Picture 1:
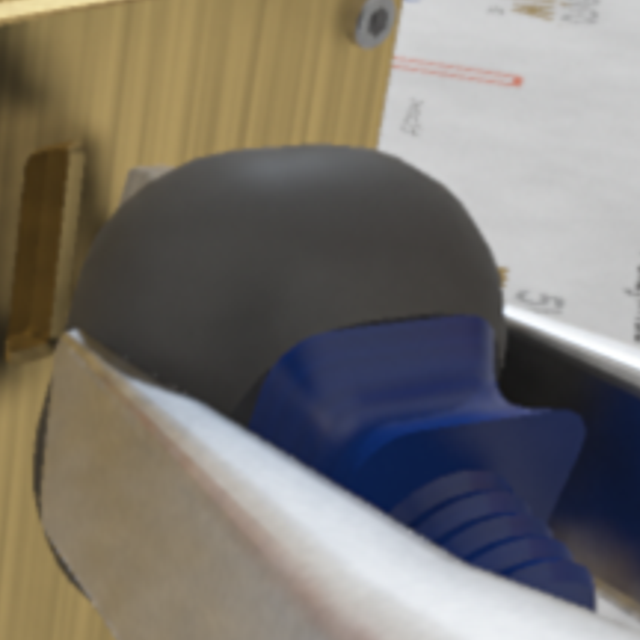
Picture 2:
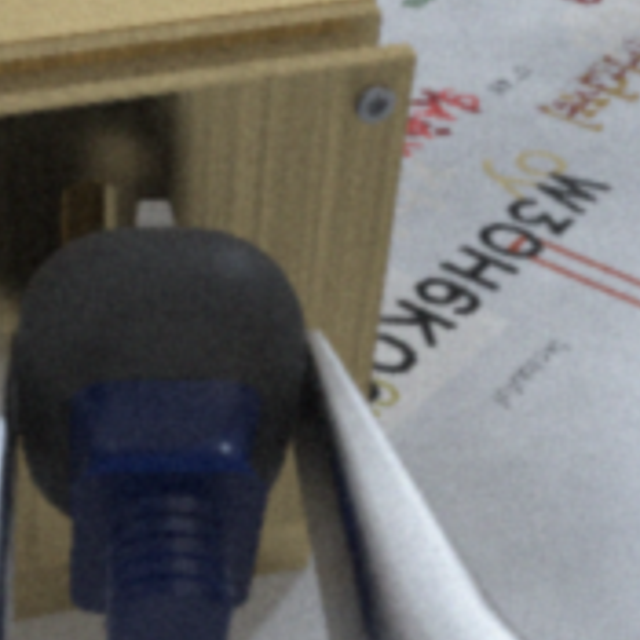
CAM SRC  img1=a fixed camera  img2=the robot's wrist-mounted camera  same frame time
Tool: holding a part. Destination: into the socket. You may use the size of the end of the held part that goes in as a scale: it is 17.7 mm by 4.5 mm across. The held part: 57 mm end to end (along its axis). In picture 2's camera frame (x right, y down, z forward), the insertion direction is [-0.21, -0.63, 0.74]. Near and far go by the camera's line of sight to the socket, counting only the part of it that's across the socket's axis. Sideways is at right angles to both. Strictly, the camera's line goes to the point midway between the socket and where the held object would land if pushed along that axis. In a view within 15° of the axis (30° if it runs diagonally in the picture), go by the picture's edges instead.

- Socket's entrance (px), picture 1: (44, 255)
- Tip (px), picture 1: (127, 237)
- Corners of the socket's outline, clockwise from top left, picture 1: (32, 158), (78, 148), (56, 346), (12, 358)
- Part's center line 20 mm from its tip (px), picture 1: (243, 376)
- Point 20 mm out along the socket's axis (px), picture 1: (209, 340)
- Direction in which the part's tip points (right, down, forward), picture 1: [-0.42, -0.64, 0.64]
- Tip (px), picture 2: (150, 240)
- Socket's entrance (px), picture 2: (89, 245)
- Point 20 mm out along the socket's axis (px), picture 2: (126, 340)
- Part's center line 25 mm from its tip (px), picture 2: (157, 397)
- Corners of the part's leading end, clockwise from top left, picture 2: (138, 201), (168, 201), (161, 277), (133, 277)
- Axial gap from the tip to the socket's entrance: 2.0 mm
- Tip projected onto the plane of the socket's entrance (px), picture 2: (146, 232)
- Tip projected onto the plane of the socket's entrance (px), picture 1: (111, 230)

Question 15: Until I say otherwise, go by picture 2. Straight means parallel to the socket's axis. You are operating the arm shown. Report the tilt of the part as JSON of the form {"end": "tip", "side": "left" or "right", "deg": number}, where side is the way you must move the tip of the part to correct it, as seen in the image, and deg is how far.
{"end": "tip", "side": "left", "deg": 16}

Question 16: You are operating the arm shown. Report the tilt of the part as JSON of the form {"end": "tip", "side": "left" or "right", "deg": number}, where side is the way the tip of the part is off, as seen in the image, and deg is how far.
{"end": "tip", "side": "right", "deg": 16}

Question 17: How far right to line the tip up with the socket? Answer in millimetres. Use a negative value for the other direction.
-7.5

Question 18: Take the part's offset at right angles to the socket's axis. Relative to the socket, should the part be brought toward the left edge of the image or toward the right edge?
It should be brought toward the left edge.

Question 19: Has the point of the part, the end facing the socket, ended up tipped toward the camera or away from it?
Toward the camera

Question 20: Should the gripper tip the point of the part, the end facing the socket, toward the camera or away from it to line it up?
Away from it

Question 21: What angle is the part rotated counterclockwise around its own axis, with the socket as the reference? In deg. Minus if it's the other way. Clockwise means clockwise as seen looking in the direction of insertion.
0

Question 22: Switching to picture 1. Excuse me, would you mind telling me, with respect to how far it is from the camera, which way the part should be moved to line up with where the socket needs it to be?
Nearer the camera

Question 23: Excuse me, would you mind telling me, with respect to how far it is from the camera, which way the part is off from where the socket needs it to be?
Too far from the camera

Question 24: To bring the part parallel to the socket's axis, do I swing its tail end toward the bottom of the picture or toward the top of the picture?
Up

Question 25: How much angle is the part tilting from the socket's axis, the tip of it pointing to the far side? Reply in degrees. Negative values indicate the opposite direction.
5

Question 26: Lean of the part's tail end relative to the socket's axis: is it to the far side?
No
